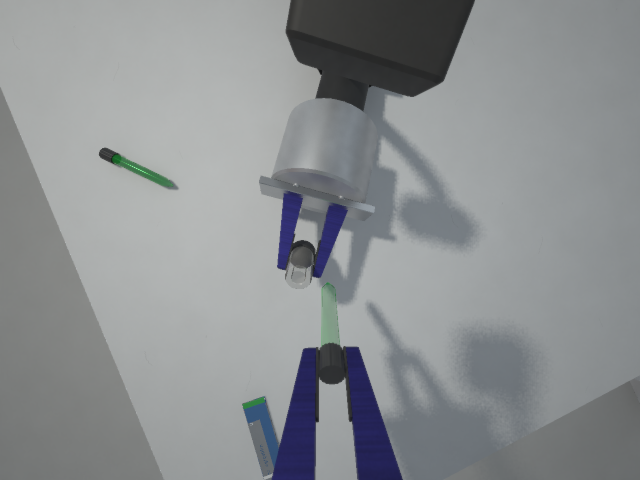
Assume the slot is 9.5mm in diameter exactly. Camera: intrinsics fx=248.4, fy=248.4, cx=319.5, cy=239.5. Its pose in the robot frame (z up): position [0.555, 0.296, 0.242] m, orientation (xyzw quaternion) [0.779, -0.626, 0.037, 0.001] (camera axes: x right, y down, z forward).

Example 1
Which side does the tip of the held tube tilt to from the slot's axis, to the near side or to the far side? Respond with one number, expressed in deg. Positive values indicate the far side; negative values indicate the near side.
0
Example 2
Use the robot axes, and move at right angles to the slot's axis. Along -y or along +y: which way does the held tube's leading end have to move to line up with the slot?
+y
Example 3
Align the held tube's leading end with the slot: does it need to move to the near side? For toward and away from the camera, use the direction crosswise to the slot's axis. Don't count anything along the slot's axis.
yes
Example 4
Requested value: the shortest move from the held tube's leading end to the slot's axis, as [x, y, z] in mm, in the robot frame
[-1.8, 19.8, -0.2]
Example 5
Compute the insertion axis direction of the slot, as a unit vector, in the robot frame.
[0.42, 0.03, -0.90]
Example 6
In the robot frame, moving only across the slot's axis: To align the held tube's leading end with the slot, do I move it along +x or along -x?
-x
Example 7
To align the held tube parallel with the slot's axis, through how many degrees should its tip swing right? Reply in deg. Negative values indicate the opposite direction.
0
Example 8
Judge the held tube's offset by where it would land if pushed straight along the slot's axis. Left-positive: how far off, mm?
-19.8 mm
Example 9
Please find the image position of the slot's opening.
(298, 277)
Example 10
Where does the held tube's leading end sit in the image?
(328, 283)
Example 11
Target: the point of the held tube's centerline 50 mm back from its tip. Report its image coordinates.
(330, 340)
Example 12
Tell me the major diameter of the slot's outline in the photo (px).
14 px
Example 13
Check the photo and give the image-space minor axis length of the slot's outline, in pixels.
12 px
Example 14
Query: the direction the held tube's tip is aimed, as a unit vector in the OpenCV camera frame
[0.01, -0.38, 0.92]
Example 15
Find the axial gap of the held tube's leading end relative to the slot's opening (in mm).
2.4 mm
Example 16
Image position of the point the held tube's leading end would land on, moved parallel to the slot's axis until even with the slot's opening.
(328, 281)
